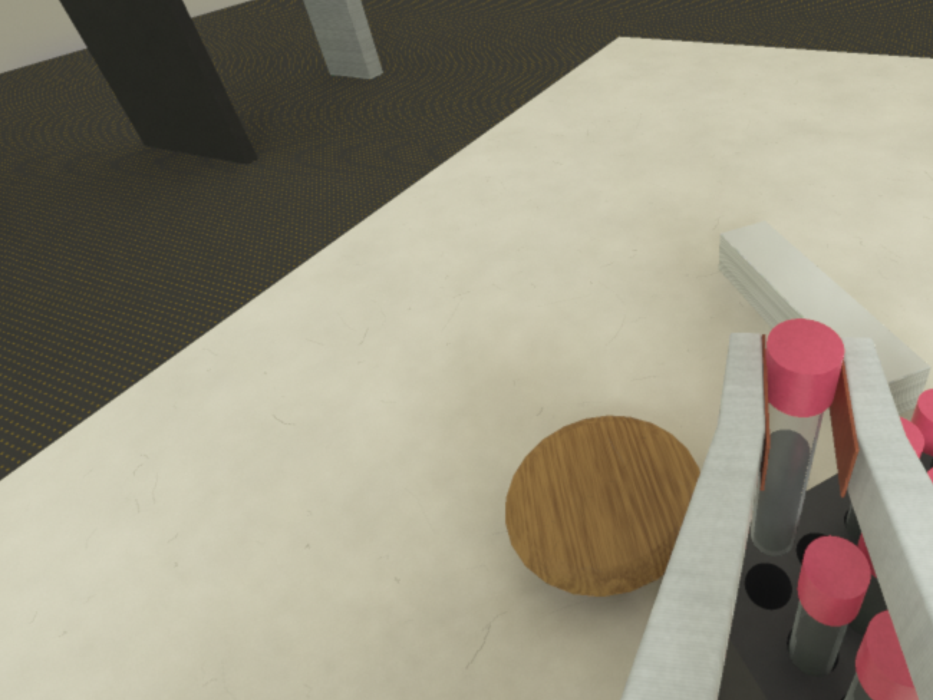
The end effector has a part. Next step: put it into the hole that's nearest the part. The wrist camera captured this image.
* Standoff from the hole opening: 18.5 mm
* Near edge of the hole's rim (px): [764, 608]
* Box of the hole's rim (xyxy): [744, 562, 792, 609]

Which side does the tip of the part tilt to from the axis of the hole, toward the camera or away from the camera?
Away

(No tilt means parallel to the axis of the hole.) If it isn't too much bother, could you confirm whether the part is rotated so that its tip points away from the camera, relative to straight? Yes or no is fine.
Yes

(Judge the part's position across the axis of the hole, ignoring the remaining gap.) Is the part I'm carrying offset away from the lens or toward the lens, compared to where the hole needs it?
It's offset away from the lens.

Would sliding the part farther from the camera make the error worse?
Yes
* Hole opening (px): [768, 585]
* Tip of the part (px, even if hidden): [772, 536]
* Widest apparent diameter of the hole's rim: 51 px
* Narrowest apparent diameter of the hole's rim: 44 px
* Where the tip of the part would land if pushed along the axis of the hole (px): [766, 571]
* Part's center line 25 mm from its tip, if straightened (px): [780, 480]
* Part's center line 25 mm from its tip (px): [780, 487]
